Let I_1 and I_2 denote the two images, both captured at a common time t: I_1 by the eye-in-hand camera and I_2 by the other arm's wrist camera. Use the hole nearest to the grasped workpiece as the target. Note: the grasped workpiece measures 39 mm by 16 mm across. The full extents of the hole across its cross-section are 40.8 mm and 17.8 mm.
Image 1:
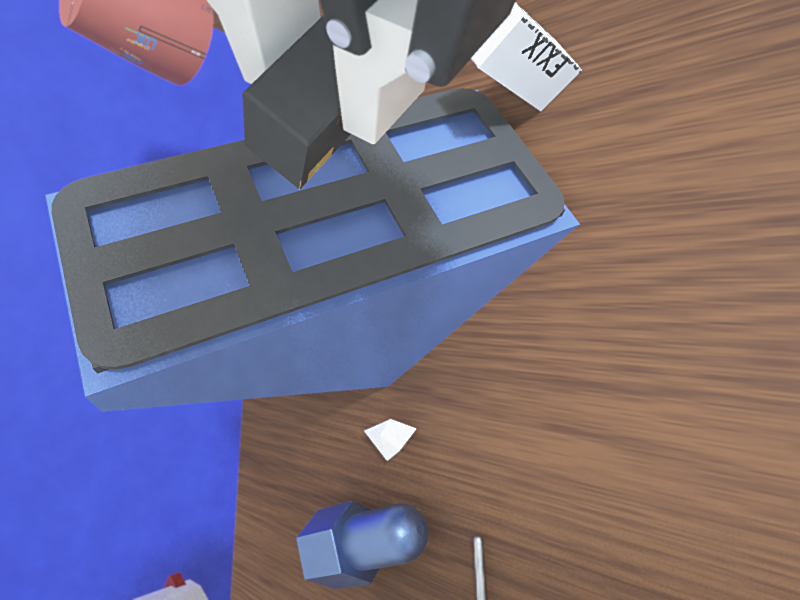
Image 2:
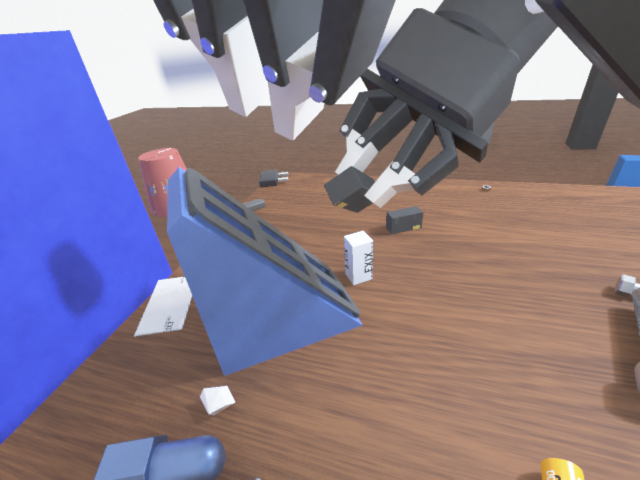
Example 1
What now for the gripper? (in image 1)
Tilt the grasped workpiece's tail end 8 degrees left and 20 degrees away from the camera, pivoting on its leading end. Roll it 31 degrees clockwise, as seen from its tail end. Move the grasped workpiece 4 mm right and 8 mm away from the camera. Then guide it straight in.
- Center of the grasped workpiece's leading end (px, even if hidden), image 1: [324, 113]
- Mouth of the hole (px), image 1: [341, 233]
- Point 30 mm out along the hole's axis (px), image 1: [341, 170]
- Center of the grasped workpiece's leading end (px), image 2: [341, 200]
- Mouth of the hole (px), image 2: [289, 258]
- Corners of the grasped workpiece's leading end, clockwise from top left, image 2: [323, 186], [347, 195], [356, 212], [333, 205]
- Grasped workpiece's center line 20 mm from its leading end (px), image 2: [365, 184]
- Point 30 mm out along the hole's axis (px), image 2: [316, 229]
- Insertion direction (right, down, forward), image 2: [-0.68, 0.71, 0.14]
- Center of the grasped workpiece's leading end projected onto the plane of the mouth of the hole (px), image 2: [285, 258]
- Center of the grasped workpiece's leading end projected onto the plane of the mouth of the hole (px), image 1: [329, 253]
